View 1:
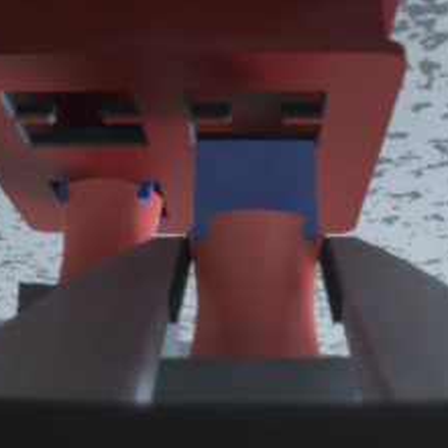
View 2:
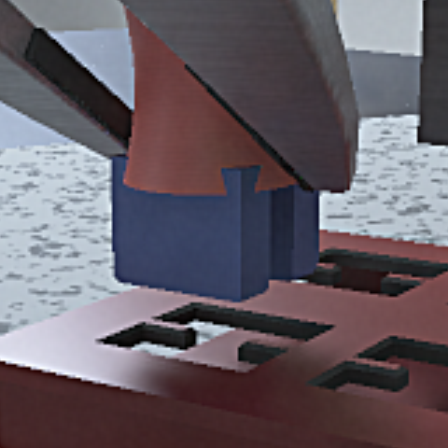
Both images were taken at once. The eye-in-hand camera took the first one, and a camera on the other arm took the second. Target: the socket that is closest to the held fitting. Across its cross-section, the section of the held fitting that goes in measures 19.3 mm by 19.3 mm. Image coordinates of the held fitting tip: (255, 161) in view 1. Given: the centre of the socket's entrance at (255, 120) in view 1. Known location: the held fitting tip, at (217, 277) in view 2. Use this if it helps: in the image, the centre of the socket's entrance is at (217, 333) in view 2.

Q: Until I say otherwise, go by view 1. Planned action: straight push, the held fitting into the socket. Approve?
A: Yes. It's lined up and straight, so guide it straight in.
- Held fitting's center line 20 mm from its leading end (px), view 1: (255, 275)
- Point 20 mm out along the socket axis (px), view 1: (255, 230)
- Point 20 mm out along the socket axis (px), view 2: (217, 183)
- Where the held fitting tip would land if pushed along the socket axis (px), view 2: (217, 333)
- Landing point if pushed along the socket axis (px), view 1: (255, 120)
